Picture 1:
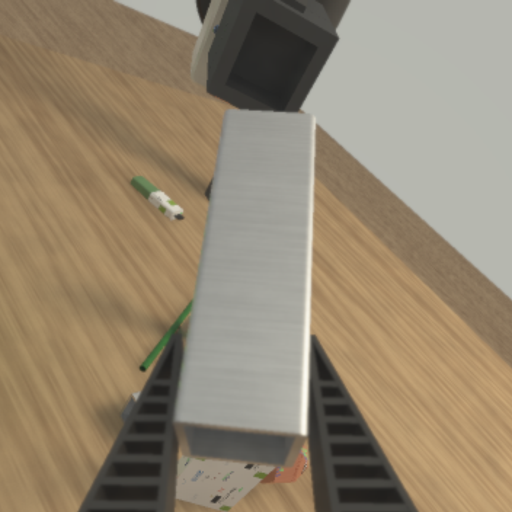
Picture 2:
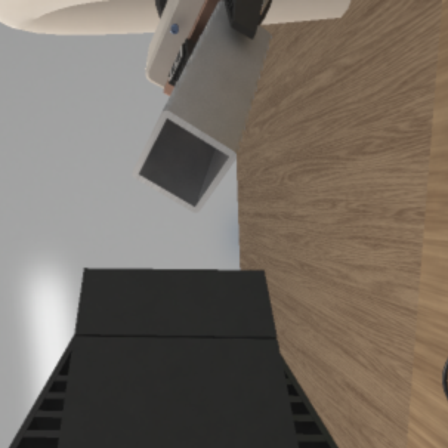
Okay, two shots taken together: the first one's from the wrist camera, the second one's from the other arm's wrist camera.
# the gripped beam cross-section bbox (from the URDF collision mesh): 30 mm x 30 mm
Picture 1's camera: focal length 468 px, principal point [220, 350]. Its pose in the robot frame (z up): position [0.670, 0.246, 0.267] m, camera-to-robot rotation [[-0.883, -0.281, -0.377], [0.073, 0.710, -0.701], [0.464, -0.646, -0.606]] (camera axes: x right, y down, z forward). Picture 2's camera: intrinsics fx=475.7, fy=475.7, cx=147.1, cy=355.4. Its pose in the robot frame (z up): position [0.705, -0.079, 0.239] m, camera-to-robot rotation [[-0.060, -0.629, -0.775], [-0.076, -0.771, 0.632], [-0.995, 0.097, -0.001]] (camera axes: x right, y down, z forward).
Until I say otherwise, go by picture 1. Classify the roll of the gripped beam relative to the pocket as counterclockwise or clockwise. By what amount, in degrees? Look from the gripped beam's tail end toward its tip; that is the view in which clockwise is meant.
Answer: counterclockwise, 25 degrees
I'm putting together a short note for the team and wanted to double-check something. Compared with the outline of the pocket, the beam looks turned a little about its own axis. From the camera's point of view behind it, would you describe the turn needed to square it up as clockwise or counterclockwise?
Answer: Clockwise
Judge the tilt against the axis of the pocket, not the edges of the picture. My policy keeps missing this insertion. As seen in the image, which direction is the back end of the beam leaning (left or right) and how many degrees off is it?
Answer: Left, 9 degrees
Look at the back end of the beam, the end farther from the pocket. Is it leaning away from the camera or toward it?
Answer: Away
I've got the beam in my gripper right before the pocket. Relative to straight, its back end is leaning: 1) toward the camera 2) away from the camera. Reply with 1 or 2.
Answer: 2
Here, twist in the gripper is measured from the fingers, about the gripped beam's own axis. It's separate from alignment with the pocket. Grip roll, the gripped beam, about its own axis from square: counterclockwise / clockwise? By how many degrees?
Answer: counterclockwise, 1 degree
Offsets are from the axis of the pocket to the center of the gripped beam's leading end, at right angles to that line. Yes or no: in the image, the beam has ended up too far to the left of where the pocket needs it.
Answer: Yes
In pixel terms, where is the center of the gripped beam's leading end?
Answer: [266, 150]
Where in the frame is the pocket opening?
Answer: [270, 66]
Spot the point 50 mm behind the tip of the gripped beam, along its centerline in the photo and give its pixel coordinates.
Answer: [255, 263]
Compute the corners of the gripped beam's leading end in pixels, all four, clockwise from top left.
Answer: [223, 108], [316, 114], [303, 186], [224, 181]
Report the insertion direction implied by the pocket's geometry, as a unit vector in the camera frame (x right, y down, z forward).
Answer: [0.00, -0.76, 0.65]
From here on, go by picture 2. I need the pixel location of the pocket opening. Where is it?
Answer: [170, 328]
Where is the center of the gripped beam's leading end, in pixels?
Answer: [181, 165]
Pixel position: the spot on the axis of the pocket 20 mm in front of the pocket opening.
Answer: [169, 278]
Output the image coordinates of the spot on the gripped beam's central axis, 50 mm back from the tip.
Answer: [208, 101]
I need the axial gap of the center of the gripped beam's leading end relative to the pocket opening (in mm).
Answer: 73.7 mm
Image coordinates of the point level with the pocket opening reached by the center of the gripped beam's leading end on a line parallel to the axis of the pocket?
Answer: [189, 316]
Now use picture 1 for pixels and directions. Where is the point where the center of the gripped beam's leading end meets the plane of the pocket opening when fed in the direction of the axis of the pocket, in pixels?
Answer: [255, 72]
